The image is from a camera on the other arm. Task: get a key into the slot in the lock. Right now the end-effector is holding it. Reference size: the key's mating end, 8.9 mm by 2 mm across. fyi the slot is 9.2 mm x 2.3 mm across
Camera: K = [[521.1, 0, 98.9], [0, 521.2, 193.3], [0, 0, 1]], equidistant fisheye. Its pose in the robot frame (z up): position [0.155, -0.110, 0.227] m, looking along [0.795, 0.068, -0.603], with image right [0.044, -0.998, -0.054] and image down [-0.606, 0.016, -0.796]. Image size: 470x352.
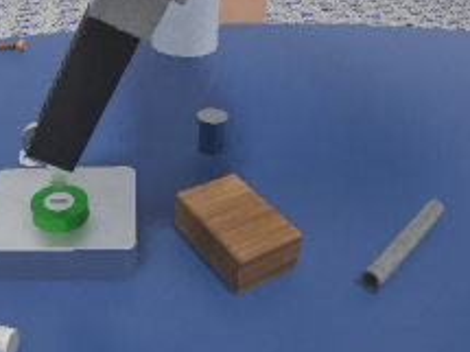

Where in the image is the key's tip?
[59, 189]

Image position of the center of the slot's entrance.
[59, 201]

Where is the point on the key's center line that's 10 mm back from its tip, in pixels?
[56, 175]

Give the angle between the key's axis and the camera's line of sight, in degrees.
43

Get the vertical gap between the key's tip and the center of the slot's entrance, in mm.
8

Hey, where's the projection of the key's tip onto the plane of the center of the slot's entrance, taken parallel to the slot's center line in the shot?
[60, 201]

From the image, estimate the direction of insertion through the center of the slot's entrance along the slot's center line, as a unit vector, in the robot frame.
[0.00, 0.00, -1.00]

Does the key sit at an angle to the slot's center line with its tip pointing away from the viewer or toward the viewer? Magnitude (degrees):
Unclear from this view: probably between 1° away and 31° away. I'd look again from closer, or from another side.

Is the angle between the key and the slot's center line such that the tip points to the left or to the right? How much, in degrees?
3° right

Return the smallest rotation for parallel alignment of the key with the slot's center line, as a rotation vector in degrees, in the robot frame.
[1, 12, 0]

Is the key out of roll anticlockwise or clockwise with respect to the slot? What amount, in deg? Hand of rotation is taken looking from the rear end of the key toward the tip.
Unclear from this view: probably between 33° clockwise and 14° anticlockwise. A closer look or another angle would help.
